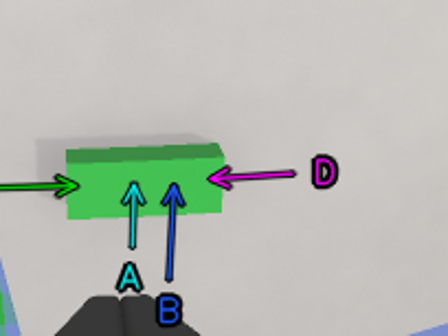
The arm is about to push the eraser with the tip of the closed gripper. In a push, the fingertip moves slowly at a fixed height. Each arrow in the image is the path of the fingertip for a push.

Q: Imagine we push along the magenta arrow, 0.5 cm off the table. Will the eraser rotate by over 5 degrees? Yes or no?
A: No
